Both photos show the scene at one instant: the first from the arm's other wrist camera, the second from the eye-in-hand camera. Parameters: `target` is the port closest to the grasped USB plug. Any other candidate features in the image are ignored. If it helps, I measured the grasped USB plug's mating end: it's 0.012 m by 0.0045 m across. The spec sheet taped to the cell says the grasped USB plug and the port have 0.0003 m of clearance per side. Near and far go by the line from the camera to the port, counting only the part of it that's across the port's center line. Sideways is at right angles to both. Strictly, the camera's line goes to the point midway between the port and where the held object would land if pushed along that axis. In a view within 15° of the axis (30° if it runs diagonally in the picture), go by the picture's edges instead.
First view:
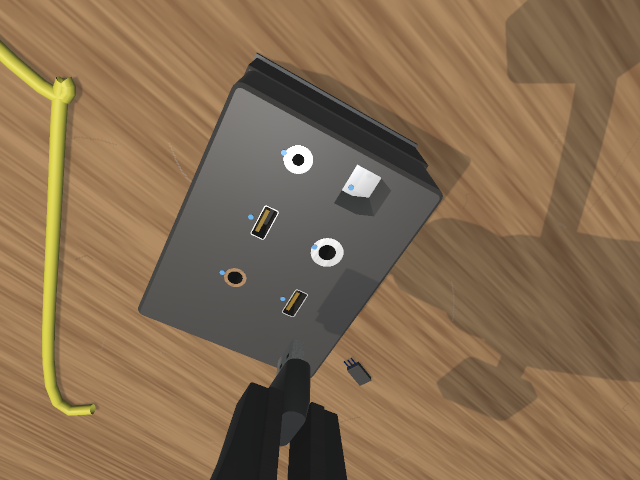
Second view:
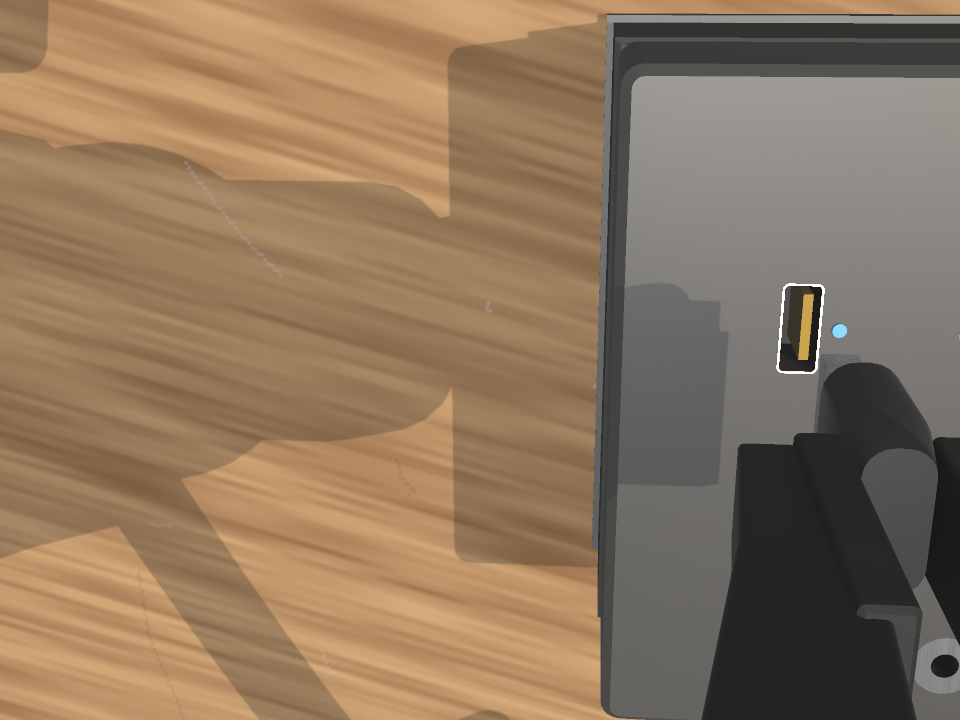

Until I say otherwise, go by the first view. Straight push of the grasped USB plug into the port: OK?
Yes. It's lined up and straight, so guide it straight in.

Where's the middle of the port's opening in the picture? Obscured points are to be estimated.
[294, 303]

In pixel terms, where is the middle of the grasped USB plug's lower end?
[291, 351]

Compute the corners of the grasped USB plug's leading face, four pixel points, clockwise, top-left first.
[293, 337], [305, 342], [289, 365], [277, 361]

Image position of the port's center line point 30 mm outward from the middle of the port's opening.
[291, 356]

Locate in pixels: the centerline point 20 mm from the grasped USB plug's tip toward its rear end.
[287, 397]

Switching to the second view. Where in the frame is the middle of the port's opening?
[800, 329]

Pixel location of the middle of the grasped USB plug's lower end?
[835, 401]

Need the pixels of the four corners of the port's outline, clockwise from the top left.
[785, 285], [822, 286], [814, 371], [778, 370]

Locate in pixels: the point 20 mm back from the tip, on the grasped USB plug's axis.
[869, 473]

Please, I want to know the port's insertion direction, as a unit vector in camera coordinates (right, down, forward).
[0.09, -0.34, 0.94]

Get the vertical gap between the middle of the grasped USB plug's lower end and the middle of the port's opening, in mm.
28

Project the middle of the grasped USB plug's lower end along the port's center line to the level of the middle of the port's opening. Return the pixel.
[800, 327]

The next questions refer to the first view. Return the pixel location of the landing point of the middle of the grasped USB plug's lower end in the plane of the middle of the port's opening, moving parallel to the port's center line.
[294, 304]

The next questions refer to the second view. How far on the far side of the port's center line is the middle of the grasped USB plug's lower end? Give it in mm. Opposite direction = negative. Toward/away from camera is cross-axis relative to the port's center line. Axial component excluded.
0
